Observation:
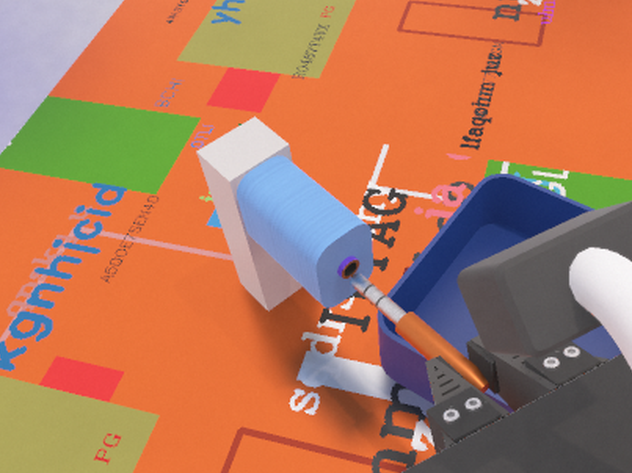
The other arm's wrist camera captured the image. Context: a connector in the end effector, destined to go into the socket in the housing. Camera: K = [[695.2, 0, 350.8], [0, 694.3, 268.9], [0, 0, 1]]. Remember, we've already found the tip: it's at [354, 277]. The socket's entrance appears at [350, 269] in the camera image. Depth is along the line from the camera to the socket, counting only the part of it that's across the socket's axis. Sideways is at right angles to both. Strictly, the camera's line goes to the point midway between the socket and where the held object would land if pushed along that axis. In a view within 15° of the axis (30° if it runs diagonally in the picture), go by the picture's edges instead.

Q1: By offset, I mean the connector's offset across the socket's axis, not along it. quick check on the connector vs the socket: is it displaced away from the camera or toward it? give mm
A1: away from the camera, 4 mm

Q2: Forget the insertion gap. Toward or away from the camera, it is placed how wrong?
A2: Too far away from the camera

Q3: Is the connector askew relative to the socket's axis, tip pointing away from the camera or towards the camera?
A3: Away

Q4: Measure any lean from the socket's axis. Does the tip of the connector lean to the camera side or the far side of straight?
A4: It leans to the far side, by 2°.

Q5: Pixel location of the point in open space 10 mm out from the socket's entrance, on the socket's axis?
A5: [367, 283]

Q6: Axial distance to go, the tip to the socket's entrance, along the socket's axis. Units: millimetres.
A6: 2 mm

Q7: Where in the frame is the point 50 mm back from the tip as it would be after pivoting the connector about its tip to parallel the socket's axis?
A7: [441, 356]

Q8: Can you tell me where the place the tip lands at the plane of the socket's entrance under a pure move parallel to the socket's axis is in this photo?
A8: [351, 275]
